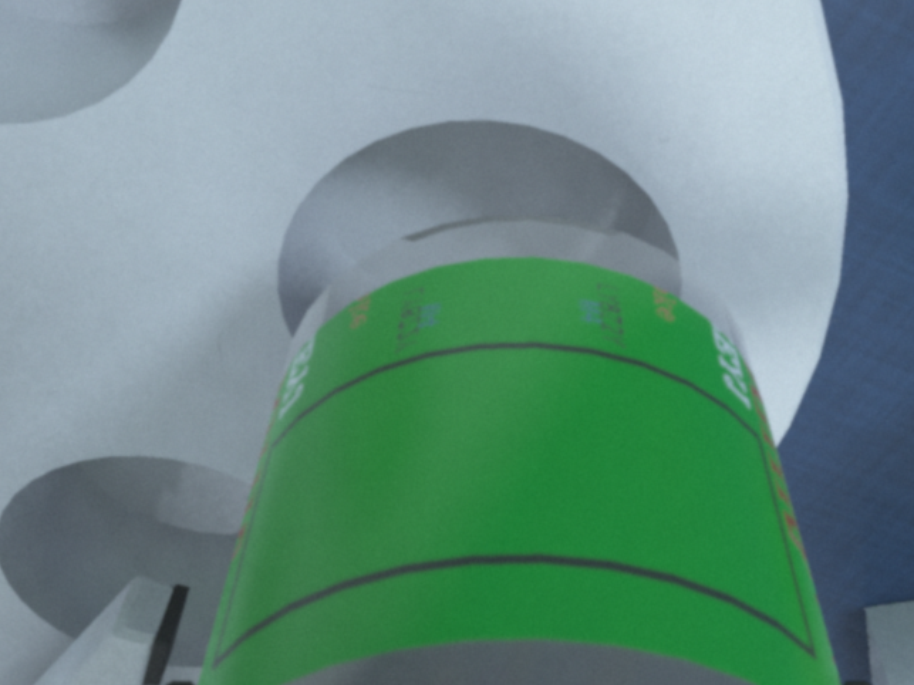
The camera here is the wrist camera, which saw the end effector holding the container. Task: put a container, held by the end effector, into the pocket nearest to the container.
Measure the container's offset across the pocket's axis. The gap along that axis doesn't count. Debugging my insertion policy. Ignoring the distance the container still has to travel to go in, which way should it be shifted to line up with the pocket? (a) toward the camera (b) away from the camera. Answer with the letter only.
b
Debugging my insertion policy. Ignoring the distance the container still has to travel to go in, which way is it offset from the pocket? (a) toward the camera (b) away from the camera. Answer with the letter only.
a
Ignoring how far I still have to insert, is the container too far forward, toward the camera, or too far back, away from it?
It's too far forward.
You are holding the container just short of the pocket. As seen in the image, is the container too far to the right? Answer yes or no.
Yes
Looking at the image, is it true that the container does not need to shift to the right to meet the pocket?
Yes
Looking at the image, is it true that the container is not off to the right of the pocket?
No
